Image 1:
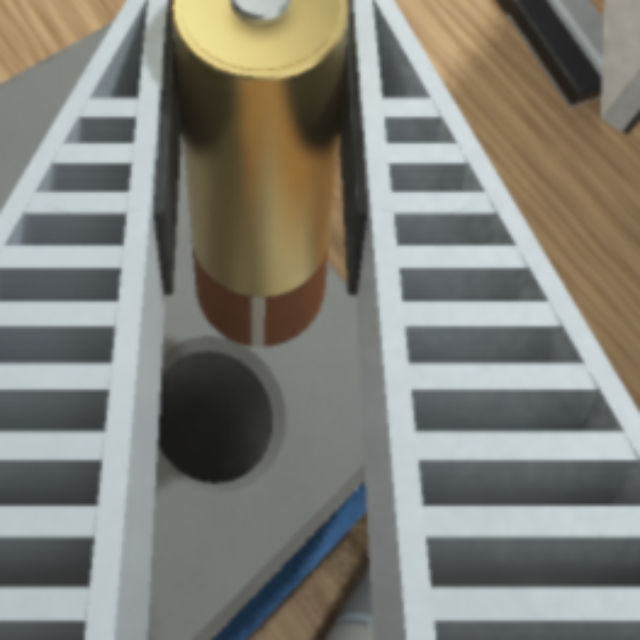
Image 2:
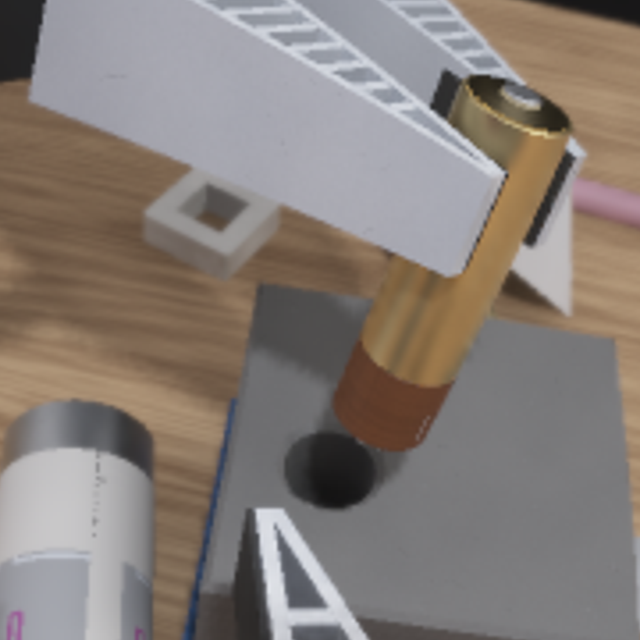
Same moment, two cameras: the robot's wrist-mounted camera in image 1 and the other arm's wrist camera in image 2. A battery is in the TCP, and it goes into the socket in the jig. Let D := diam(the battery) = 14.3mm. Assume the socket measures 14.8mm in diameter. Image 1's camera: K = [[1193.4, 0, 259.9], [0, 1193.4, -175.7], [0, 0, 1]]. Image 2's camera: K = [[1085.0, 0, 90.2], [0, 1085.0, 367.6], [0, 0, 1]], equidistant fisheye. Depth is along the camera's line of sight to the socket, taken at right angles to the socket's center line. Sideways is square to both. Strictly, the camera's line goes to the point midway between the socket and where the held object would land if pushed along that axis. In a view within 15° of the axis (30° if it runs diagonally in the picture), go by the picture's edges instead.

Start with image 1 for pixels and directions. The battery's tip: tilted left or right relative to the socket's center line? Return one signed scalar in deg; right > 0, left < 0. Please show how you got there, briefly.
Tip at (260,283)
30 mm back along its center line: (260,135)
If it were straight, that would be at (345,139)
The difference has a component of 73.0 px left
At about 10.94 px/mm, that's 73.0 / 10.94 = 6.7 mm
Its top leans asin(6.7 / 30) = 13° that way, so its tip points right
So: 13

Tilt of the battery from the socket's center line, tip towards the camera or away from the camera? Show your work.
Tip at (260,283)
30 mm back along its center line: (260,135)
If it were straight, that would be at (345,139)
The difference has a component of 37.6 px towards the camera
At about 8.91 px/mm, that's 37.6 / 8.91 = 4.2 mm
Its top leans asin(4.2 / 30) = 8° that way, so its tip points away from the camera
So: away

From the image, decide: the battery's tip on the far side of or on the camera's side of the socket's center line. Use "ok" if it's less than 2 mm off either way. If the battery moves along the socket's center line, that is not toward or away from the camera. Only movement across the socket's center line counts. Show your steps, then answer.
Image 1: tip at (260,283), socket at (214,410)
Image 2: tip at (379,416), socket at (331,464)
Let g be the gap along the axis, d the offset away from image 1's camera, and s the offset to the right in image 1
s ≈ -3.0 mm
In image 1 it looks 13.1 mm out along the axis: 0.41 g + 0.91 d + 0.02 s = 13.1
In image 2 it looks 8.1 mm out along the axis: 0.59 g - 0.74 d - 0.31 s = 8.1
Solving: g = 19.4 mm, d = 5.7 mm
So: far side

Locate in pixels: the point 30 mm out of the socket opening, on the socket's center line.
(286,297)

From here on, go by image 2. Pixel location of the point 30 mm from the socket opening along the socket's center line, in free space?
(361,336)

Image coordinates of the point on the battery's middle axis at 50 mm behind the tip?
(519,102)

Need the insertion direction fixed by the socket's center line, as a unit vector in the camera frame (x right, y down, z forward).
[0.03, 0.65, 0.76]

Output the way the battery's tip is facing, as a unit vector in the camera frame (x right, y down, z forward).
[-0.18, 0.75, 0.64]

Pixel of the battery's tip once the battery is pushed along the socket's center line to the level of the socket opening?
(357,493)

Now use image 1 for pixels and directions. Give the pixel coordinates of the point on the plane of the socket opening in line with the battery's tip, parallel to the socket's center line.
(218,354)
